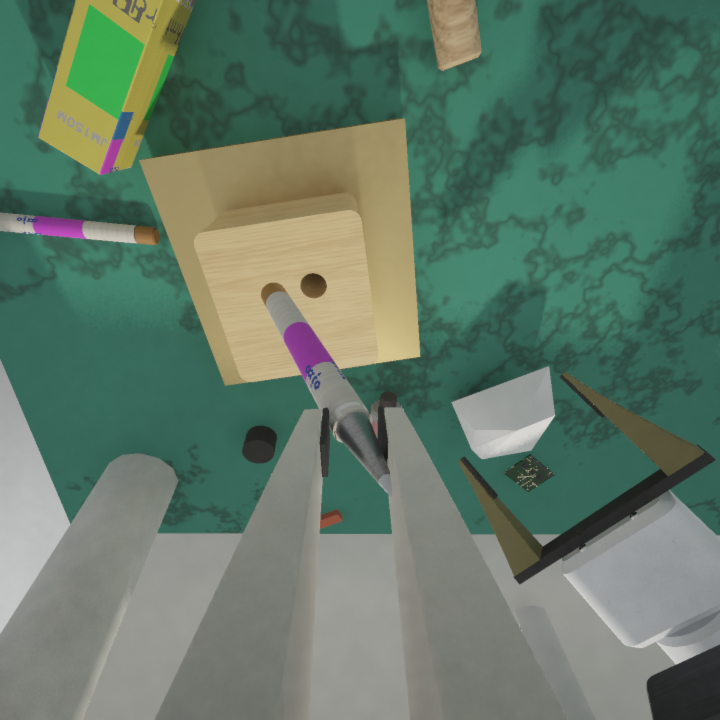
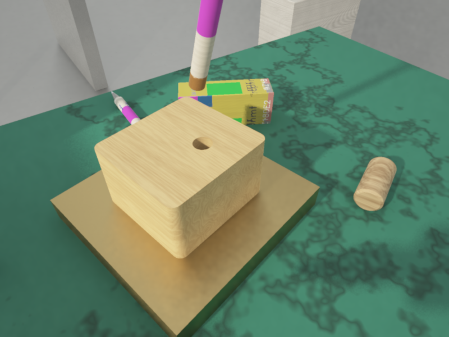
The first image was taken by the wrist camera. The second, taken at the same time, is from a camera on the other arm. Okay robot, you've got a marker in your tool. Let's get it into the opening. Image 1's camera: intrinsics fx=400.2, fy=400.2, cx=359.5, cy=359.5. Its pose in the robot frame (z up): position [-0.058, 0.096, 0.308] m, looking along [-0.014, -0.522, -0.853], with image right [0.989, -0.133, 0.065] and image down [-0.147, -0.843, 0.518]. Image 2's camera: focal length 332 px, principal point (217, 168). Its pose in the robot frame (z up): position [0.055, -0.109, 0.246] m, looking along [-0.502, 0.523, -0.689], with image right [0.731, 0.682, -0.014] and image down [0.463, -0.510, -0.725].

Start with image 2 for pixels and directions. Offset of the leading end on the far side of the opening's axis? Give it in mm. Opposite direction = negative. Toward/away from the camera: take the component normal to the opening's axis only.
19.8
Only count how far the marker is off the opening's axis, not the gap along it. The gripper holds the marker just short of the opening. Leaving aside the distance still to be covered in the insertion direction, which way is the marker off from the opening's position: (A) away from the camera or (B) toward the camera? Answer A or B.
A
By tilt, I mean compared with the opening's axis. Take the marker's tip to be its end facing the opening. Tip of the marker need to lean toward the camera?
Yes
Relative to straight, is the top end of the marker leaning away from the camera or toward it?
It leans 16 degrees toward the camera.
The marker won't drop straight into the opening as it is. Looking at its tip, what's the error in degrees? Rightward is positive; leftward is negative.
-10°
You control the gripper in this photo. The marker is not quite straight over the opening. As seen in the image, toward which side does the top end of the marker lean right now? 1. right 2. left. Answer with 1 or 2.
1
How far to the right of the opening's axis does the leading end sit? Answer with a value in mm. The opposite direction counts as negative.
-1.6
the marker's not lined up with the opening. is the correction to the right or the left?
to the right
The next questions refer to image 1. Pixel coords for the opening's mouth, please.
(313, 285)
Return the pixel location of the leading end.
(272, 293)
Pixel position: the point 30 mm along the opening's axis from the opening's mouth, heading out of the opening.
(311, 307)
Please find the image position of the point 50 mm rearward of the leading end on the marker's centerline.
(302, 342)
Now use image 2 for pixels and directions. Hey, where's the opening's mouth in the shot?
(202, 143)
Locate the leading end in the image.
(196, 85)
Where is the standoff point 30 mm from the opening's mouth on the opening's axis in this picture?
(200, 107)
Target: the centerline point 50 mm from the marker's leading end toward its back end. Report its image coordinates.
(208, 22)
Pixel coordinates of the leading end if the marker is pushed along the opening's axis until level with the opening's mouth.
(199, 127)
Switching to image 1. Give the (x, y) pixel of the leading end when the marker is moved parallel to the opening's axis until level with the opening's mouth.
(280, 269)
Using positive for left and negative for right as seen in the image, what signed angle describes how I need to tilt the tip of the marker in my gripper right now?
-19°
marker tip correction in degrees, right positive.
19
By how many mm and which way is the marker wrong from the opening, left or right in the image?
19.2 mm left
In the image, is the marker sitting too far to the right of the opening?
No
